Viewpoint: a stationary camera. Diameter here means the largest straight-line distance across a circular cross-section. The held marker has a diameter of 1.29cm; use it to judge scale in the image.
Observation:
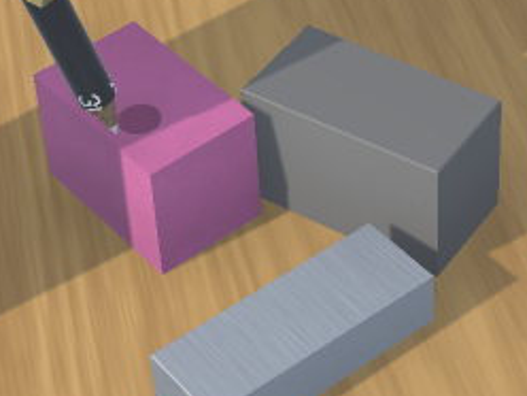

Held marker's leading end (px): (116, 131)
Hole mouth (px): (139, 118)
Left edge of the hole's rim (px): (117, 122)
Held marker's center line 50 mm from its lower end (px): (62, 31)
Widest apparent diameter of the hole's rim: 45 px
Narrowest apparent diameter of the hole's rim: 30 px
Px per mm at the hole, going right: 3.0
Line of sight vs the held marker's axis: 45°
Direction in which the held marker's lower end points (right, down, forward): [0.27, 0.66, 0.70]
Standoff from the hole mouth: 3.2 mm
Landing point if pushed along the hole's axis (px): (117, 139)
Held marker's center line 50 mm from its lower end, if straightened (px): (99, 12)

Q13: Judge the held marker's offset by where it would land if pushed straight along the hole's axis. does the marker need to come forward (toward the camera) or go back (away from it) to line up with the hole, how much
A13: back, 8.4 mm

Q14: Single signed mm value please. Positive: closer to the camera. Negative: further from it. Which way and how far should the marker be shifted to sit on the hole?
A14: -8.4

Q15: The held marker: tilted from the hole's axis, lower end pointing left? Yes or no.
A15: No

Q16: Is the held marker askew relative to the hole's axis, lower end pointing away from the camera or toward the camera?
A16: Away

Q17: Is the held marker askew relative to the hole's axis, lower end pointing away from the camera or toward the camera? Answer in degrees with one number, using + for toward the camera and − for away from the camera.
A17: -6
